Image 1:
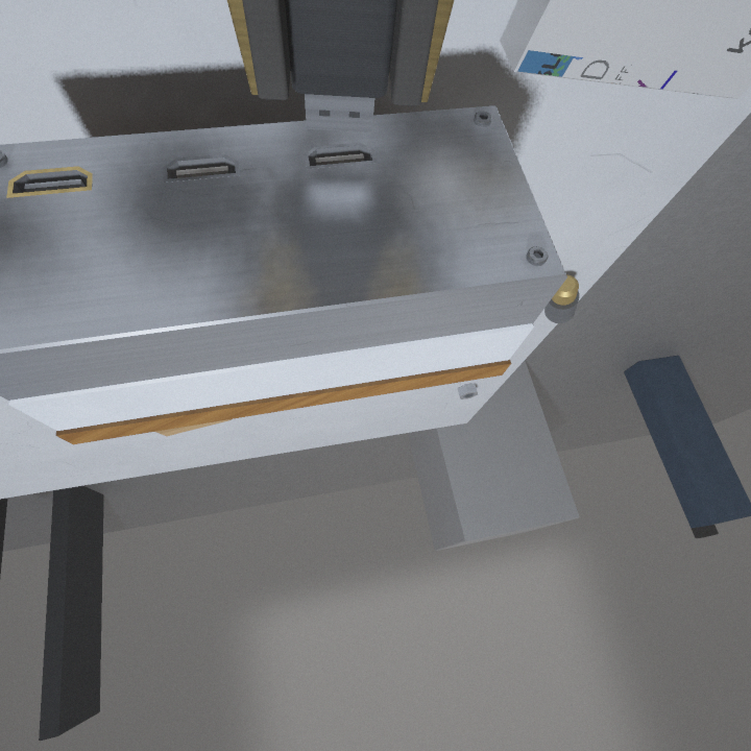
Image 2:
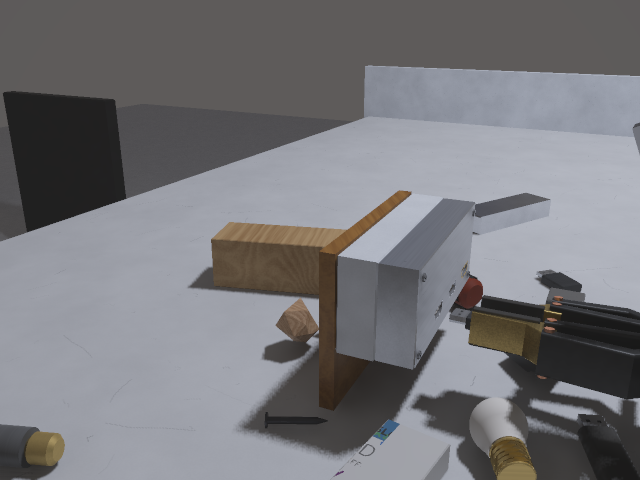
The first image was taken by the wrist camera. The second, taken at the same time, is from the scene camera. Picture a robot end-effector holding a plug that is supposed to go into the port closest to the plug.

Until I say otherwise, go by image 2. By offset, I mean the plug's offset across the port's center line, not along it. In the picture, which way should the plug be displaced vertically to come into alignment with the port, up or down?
Up
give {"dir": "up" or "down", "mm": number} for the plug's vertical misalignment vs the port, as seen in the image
{"dir": "down", "mm": 1}
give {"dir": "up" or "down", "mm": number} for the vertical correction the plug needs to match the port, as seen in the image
{"dir": "up", "mm": 1}
